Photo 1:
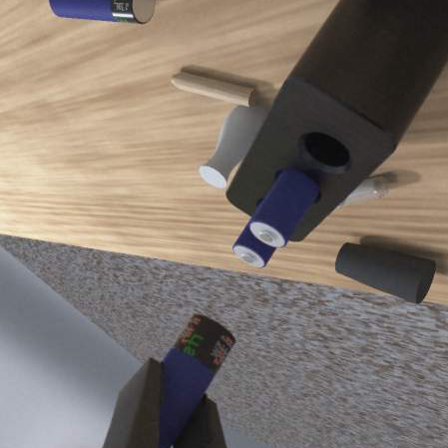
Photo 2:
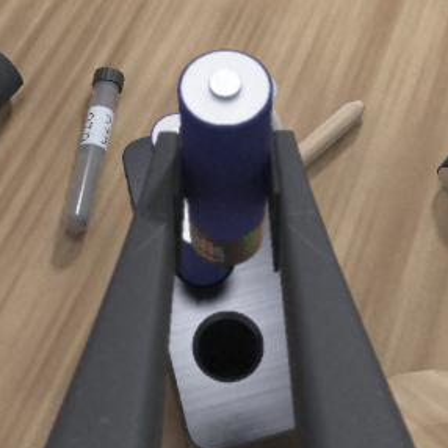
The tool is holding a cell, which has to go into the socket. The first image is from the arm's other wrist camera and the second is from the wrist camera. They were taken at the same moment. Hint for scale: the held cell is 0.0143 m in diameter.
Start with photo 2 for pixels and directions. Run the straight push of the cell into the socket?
Yes. It's lined up and straight, so slide it straight in.

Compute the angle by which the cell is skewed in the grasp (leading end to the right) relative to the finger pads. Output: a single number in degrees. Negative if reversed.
0
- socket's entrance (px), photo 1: (324,153)
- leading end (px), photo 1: (214,327)
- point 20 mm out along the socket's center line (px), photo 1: (292,204)
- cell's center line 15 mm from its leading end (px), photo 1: (185,372)
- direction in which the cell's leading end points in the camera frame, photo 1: [0.54, -0.81, 0.24]
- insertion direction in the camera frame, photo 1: [0.54, -0.81, 0.23]
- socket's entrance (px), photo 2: (228,345)
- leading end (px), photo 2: (226,231)
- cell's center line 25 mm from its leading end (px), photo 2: (226,168)
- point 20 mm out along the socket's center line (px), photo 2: (227,316)
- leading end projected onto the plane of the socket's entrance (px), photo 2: (227,345)
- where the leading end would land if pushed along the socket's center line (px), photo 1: (324,153)
